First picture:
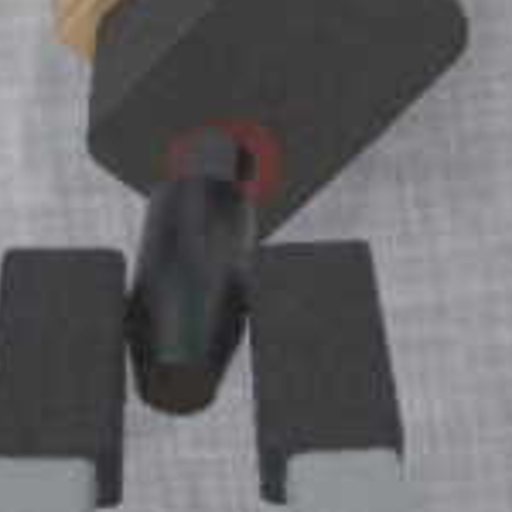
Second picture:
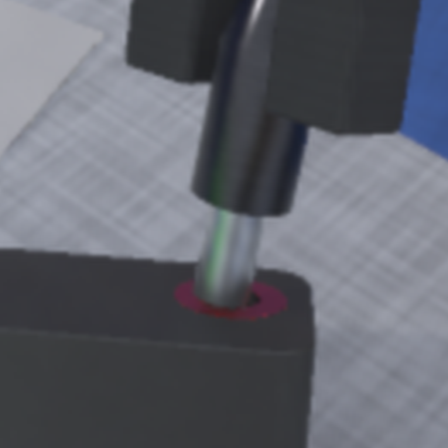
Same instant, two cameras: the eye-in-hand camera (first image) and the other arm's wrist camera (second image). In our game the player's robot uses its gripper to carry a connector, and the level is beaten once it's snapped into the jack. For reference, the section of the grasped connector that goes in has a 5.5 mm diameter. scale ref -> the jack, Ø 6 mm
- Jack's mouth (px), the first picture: (223, 165)
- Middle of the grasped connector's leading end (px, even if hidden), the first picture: (209, 144)
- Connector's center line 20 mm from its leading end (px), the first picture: (191, 281)
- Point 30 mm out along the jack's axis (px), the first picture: (236, 363)
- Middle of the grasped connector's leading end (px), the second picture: (218, 303)
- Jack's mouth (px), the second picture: (230, 297)
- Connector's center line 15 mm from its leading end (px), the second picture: (249, 157)
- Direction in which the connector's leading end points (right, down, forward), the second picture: [-0.17, 0.94, 0.29]
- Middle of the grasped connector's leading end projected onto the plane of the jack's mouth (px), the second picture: (218, 307)
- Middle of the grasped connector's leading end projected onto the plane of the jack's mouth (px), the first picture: (208, 142)
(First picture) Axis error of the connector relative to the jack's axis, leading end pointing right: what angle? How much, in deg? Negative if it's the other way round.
6
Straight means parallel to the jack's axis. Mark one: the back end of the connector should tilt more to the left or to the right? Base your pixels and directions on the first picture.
right
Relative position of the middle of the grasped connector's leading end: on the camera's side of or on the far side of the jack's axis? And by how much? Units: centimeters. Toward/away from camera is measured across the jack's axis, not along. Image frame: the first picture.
0.3 cm to the camera's side
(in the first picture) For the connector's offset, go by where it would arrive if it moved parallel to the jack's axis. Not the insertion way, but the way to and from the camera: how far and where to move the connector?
3 mm farther from the camera
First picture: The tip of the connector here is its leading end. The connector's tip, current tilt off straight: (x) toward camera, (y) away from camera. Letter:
x
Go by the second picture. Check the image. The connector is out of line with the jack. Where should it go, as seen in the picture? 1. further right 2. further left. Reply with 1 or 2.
1
